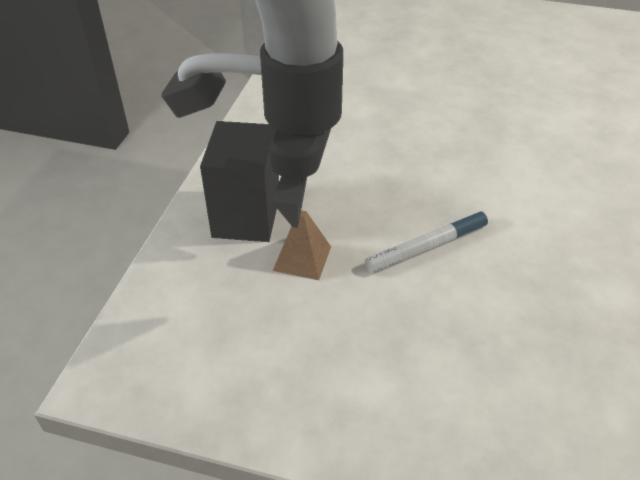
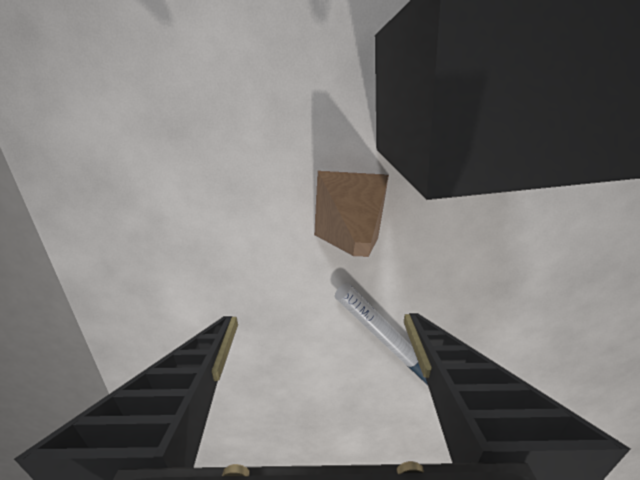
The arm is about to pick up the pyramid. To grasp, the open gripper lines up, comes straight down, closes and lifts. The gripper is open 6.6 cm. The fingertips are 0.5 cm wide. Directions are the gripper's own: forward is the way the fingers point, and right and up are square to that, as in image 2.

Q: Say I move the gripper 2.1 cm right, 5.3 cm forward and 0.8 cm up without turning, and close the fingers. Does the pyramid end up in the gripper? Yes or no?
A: Yes
